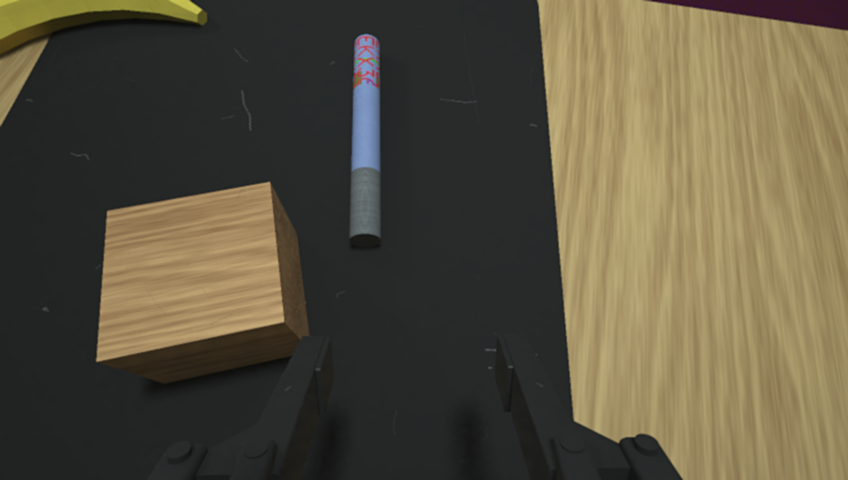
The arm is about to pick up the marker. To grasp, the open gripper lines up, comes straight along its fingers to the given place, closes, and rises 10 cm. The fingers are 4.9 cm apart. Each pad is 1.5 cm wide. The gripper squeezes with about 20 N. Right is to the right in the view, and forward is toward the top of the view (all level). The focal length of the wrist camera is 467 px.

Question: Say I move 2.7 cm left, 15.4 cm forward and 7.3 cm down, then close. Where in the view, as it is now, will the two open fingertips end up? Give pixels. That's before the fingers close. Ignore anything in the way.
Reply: (328, 115) and (412, 115)

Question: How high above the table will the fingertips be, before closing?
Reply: 1.1 cm

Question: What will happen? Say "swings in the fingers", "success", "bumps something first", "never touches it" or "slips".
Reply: success

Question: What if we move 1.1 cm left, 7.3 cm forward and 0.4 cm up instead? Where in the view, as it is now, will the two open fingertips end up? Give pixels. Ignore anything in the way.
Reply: (316, 150) and (452, 150)

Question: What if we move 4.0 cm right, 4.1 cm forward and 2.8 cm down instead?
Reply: (454, 268) and (578, 267)

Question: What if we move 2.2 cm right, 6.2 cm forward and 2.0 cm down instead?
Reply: (410, 208) and (533, 208)
